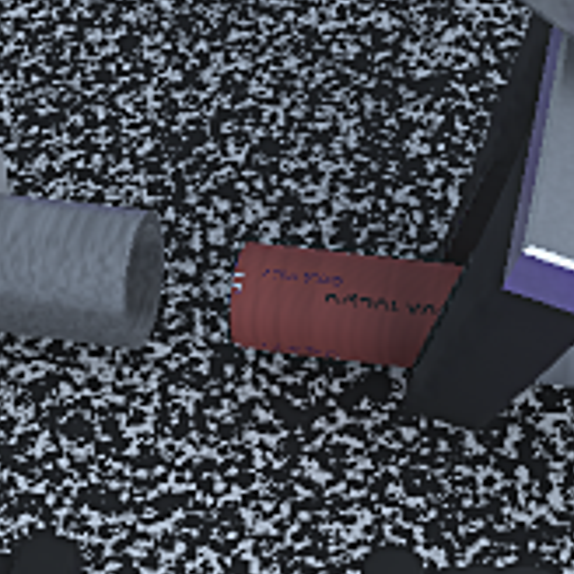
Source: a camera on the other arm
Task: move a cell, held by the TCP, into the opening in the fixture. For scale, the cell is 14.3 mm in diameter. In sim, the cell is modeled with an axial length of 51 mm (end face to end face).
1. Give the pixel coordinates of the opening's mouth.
[144, 280]
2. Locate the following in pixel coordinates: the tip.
[241, 294]
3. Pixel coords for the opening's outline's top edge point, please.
[151, 223]
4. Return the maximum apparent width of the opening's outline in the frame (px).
114
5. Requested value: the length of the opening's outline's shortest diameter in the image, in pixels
31
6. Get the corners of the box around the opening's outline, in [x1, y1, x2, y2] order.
[127, 223, 160, 336]
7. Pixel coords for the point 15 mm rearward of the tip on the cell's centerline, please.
[349, 307]
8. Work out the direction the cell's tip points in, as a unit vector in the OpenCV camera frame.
[-0.98, -0.10, 0.14]
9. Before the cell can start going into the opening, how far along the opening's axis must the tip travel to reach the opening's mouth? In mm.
13.7 mm
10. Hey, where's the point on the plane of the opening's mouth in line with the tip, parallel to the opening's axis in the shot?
[143, 282]
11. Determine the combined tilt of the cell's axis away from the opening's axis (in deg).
0.2
